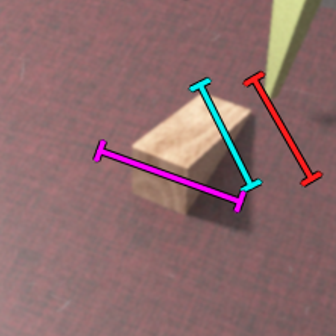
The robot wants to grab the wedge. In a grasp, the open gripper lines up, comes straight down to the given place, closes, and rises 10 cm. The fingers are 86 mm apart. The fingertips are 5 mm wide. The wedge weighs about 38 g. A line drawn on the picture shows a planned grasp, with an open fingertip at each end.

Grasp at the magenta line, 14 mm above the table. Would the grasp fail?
No
